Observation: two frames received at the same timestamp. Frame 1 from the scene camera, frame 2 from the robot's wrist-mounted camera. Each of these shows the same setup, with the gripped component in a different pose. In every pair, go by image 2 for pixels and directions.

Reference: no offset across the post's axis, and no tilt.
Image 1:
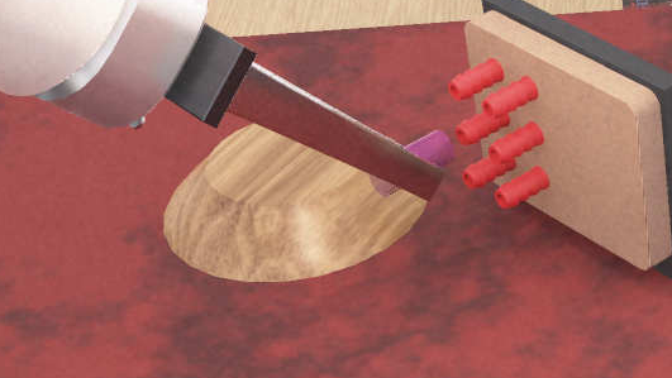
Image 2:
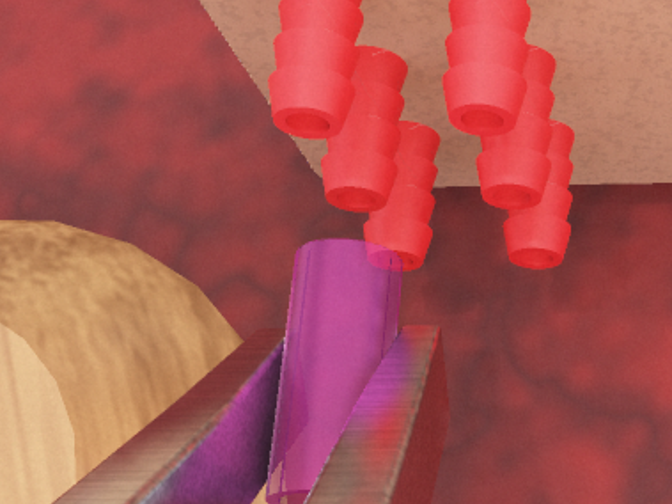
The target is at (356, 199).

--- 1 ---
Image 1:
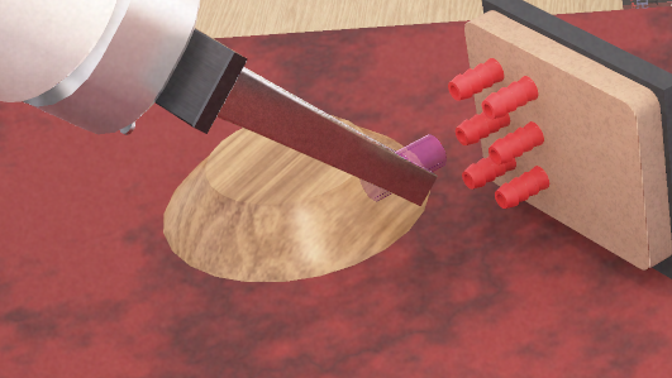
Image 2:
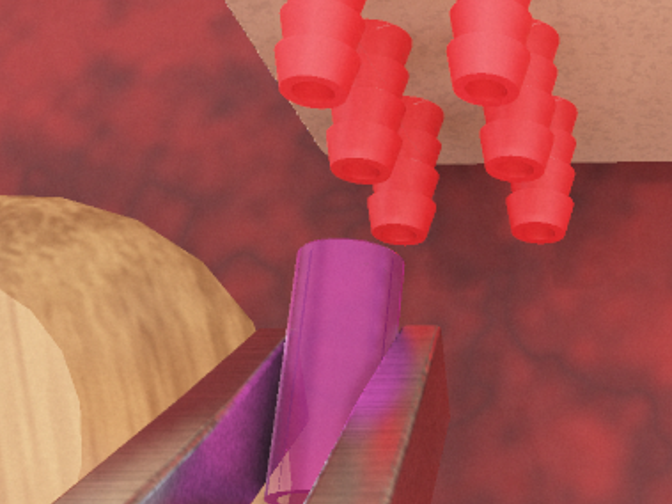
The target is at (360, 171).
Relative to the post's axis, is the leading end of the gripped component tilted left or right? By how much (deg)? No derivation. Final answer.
0 deg
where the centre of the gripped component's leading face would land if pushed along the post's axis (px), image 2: (361, 171)

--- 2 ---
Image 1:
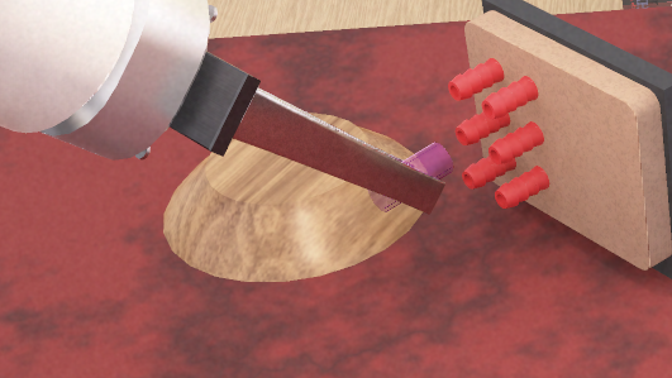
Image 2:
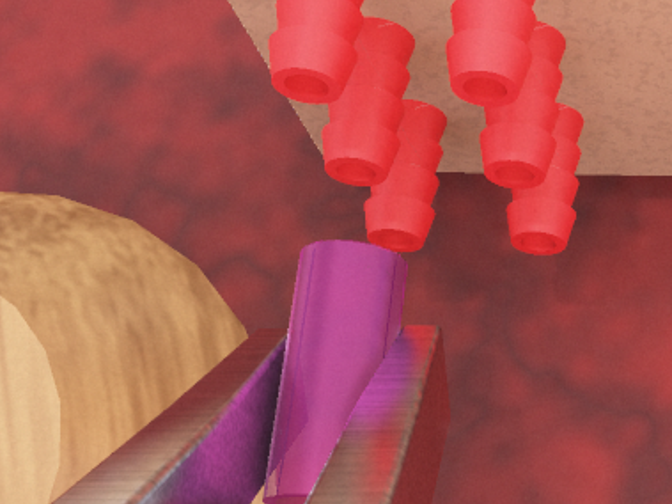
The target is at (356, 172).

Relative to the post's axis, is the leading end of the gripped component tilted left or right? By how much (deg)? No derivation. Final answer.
1 deg left
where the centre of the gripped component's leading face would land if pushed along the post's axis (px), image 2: (365, 188)

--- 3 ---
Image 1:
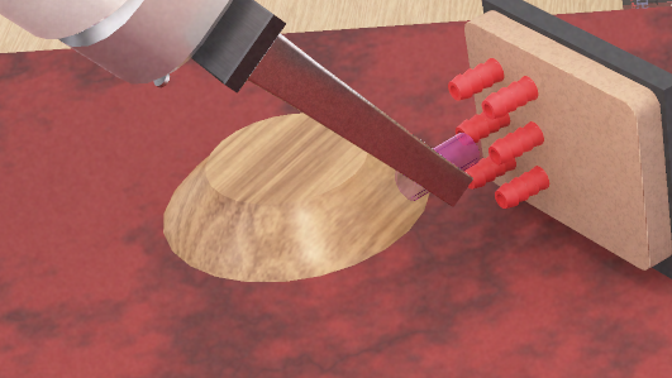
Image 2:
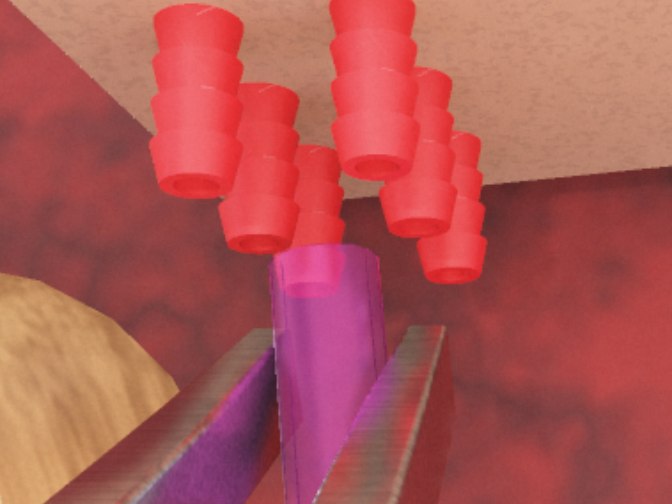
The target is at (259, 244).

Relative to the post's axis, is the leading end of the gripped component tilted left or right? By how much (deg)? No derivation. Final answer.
3 deg left
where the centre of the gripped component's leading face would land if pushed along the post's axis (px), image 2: (323, 238)

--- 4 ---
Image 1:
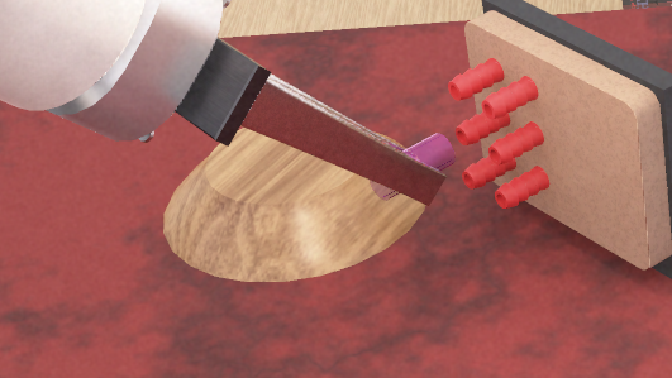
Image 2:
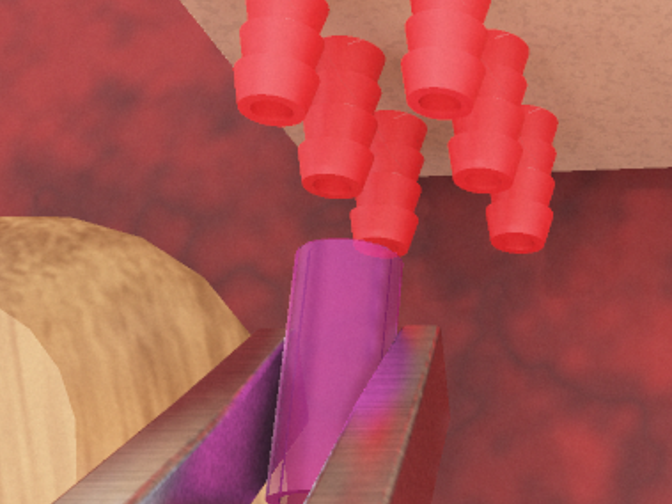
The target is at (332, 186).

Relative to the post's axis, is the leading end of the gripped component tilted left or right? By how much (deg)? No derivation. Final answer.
0 deg
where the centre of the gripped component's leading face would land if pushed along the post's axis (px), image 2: (359, 178)
